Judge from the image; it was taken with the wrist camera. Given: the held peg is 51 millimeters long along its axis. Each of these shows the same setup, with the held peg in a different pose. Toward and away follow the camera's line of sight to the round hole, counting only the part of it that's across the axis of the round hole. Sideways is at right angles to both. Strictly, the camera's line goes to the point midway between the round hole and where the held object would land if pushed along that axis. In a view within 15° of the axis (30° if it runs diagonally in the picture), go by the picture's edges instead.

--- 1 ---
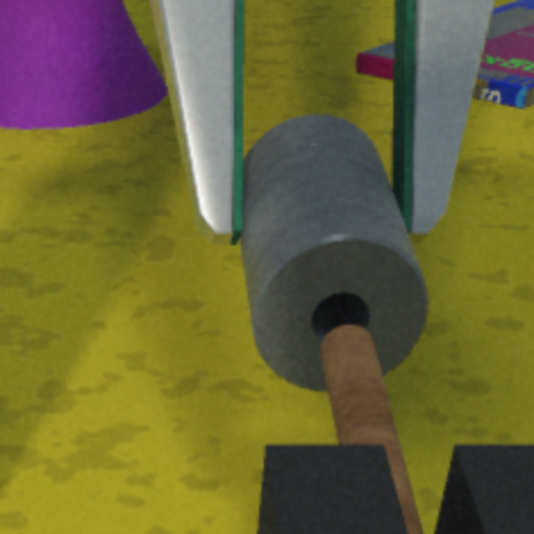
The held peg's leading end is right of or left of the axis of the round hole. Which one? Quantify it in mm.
0.1 mm left

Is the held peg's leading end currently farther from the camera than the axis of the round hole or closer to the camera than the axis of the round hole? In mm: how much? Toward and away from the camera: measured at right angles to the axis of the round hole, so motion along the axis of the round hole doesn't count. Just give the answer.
0.3 mm farther

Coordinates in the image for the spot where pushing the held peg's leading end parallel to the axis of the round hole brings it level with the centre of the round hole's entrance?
(340, 322)

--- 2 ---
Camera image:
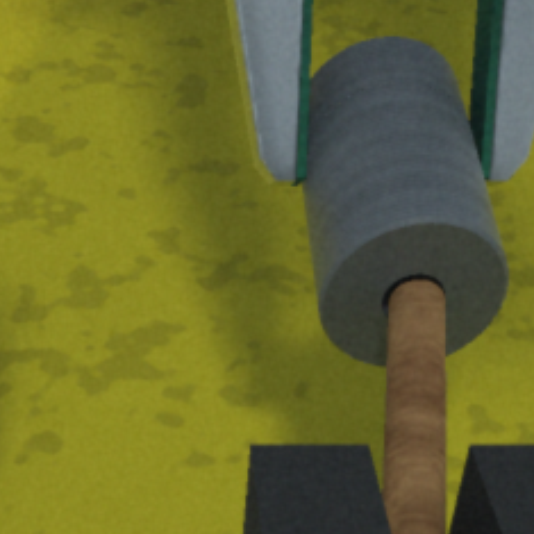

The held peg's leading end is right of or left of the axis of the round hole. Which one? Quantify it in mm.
0.3 mm right

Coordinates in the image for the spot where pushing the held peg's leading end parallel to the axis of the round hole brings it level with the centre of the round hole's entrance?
(416, 299)

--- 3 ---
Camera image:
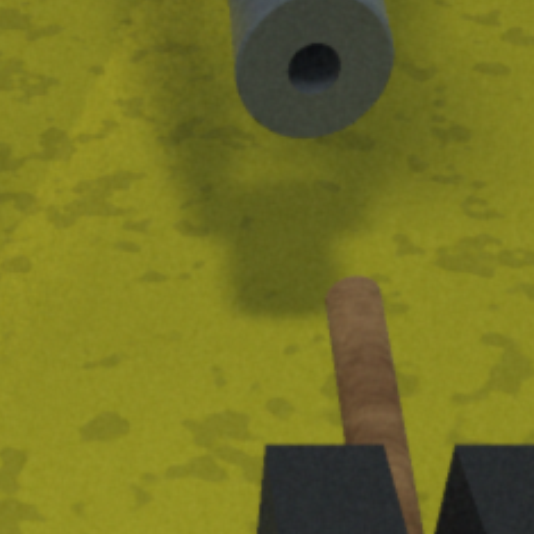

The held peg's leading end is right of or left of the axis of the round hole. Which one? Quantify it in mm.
0.2 mm right

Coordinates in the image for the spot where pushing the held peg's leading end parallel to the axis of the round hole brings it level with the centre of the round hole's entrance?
(316, 68)

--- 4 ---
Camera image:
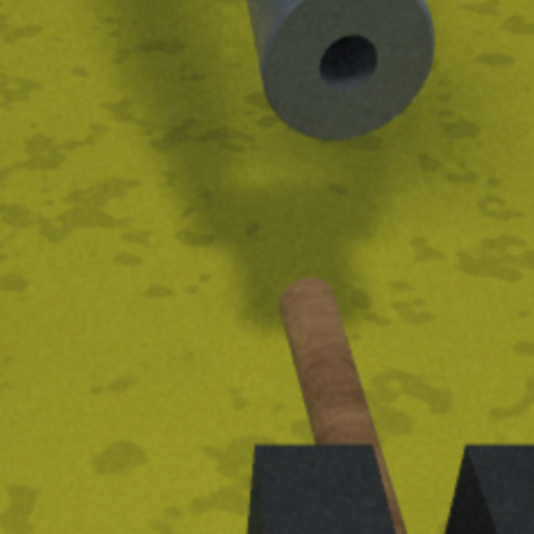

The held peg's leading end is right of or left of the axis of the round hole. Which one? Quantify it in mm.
8.3 mm left

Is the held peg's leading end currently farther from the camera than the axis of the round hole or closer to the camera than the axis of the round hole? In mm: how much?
4.0 mm farther

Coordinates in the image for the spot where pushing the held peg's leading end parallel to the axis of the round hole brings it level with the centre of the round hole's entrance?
(272, 129)

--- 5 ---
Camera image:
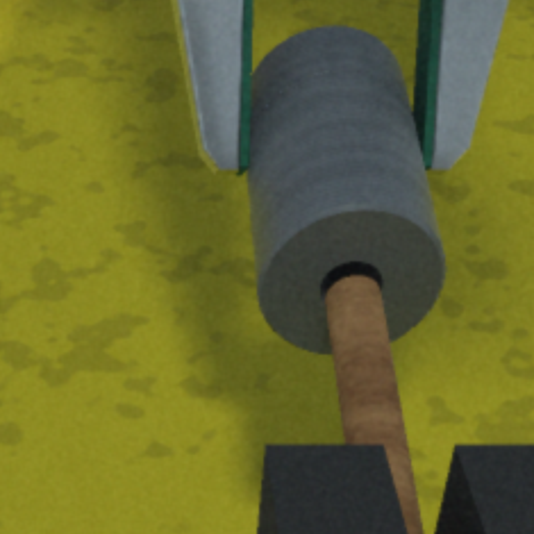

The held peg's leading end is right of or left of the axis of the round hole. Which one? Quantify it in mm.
0.0 mm

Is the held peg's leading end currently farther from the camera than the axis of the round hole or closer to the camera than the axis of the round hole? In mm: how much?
0.0 mm

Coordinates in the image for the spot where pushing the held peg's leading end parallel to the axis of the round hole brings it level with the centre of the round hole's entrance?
(351, 287)

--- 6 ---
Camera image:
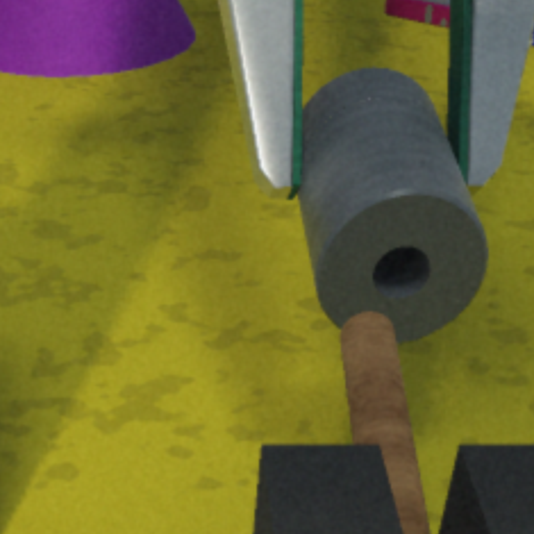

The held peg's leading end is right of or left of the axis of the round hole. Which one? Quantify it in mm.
4.4 mm left

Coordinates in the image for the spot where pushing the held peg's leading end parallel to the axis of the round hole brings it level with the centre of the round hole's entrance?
(351, 273)

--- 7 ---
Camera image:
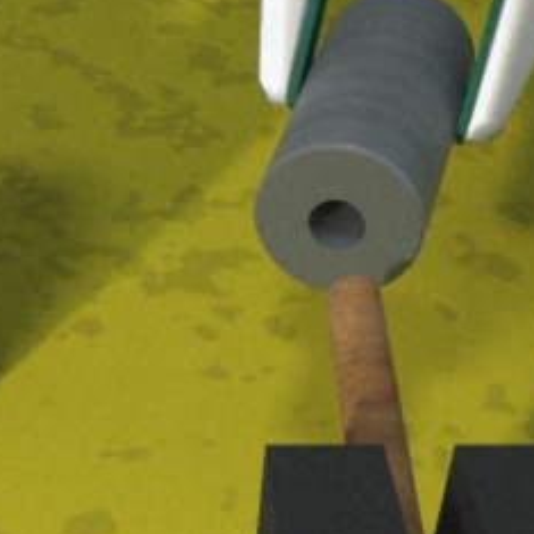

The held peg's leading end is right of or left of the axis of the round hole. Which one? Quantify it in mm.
3.6 mm right

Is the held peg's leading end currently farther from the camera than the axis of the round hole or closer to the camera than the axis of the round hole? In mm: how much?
2.6 mm closer

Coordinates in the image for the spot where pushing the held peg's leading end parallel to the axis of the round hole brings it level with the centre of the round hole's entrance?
(381, 214)

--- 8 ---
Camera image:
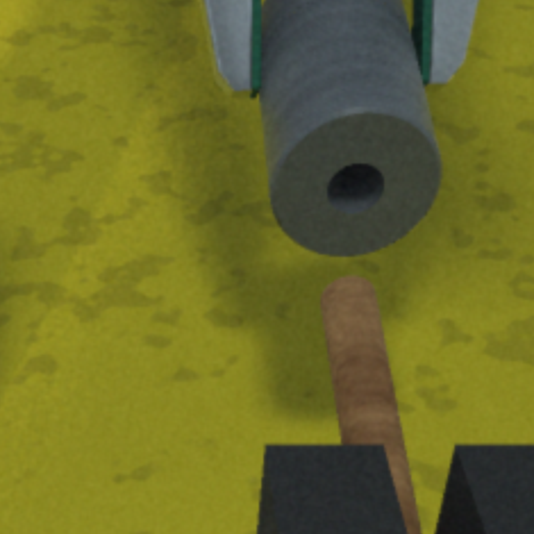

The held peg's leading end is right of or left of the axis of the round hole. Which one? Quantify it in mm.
2.3 mm left

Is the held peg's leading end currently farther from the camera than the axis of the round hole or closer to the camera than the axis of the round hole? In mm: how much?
2.0 mm closer

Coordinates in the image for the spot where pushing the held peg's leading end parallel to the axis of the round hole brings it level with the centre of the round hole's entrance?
(329, 176)
